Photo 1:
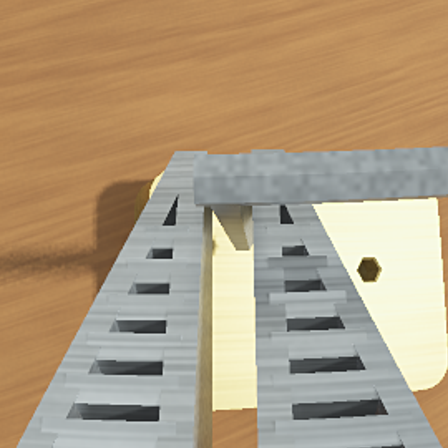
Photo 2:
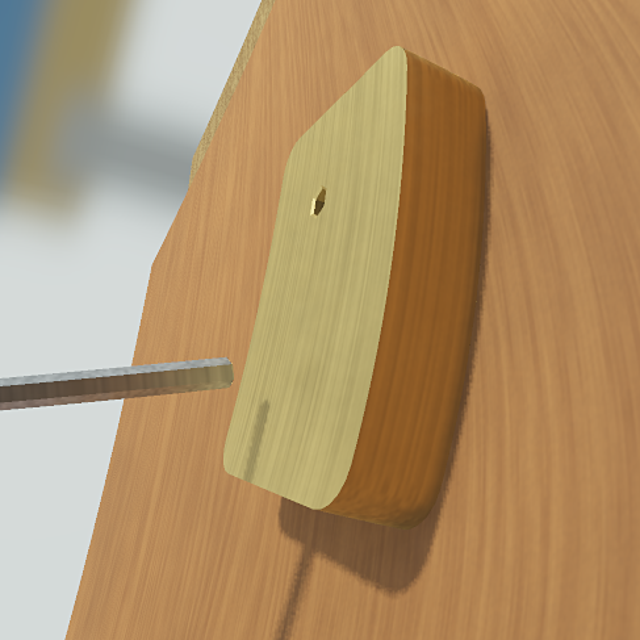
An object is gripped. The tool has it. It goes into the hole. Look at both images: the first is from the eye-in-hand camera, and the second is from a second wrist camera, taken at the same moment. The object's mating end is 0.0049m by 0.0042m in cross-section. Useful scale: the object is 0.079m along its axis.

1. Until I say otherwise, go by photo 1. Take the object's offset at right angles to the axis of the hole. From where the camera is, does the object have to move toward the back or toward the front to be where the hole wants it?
back
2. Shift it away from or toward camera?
Away
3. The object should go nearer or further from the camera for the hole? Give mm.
Further, 28.5 mm.
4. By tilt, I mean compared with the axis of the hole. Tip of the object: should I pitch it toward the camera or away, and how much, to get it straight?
Toward, 21°
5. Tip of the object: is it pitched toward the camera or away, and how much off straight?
Away, 21°
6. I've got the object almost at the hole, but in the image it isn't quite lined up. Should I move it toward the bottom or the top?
bottom
